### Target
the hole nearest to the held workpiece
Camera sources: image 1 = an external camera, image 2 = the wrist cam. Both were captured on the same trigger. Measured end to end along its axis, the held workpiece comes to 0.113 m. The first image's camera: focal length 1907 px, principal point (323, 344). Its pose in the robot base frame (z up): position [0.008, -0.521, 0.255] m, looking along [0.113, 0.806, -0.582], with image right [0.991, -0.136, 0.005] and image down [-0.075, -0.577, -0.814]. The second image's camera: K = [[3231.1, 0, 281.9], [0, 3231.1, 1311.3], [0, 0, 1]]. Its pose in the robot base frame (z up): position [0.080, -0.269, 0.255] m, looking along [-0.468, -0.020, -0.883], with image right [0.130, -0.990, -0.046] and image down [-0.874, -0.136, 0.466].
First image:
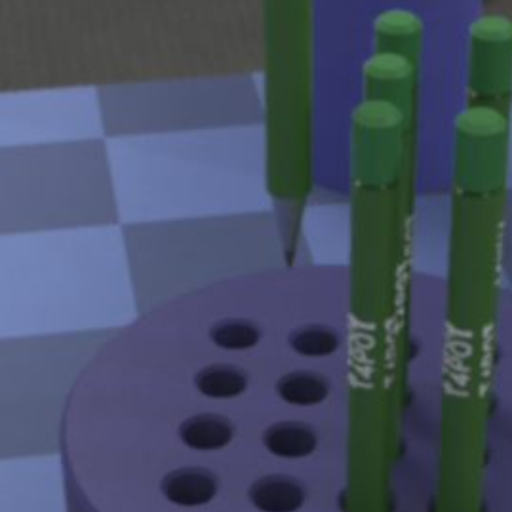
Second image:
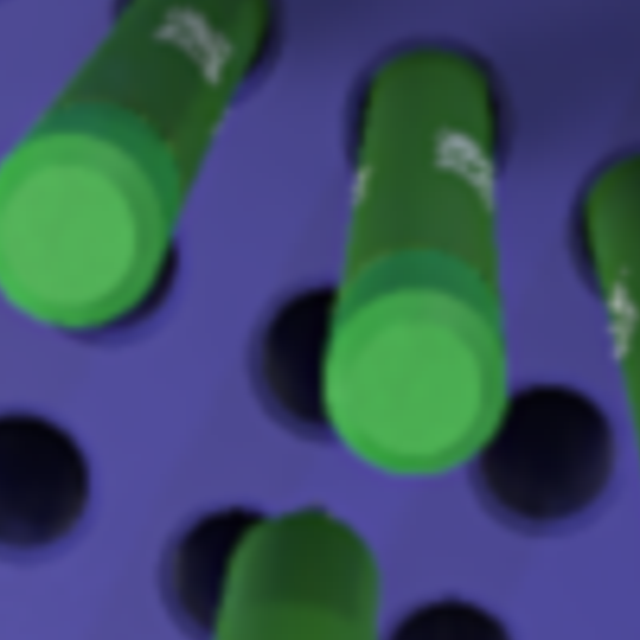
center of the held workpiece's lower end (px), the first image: (289, 267)
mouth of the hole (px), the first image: (291, 438)
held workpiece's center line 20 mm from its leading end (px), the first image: (288, 157)
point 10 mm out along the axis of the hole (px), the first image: (291, 391)
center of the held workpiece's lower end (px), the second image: (317, 507)
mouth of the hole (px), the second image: (329, 359)
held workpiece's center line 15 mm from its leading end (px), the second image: (305, 586)
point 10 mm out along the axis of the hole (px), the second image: (324, 395)
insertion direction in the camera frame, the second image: [0.05, -0.47, 0.88]
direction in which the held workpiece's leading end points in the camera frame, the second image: [0.05, -0.47, 0.88]
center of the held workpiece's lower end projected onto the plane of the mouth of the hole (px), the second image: (338, 365)
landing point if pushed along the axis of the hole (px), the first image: (290, 440)
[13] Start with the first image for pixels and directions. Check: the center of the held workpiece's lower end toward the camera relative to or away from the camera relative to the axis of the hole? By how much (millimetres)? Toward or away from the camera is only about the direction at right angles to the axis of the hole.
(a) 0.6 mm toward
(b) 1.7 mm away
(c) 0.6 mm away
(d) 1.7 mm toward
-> a
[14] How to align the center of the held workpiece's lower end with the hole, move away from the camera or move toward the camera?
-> away
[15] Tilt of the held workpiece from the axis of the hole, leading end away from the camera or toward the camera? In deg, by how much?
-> 0°
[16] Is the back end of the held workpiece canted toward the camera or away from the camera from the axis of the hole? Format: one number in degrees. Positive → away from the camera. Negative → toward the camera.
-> 0
